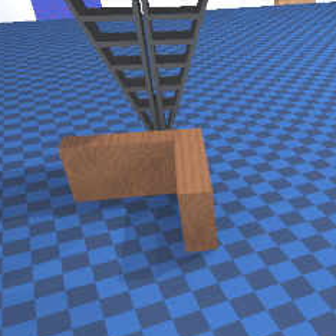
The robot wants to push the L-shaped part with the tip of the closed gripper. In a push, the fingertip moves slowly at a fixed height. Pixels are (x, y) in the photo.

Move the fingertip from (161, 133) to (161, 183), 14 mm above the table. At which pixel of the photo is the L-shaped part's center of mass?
(161, 176)

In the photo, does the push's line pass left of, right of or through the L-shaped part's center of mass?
Through it

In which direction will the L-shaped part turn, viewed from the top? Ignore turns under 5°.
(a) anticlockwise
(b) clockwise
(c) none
c
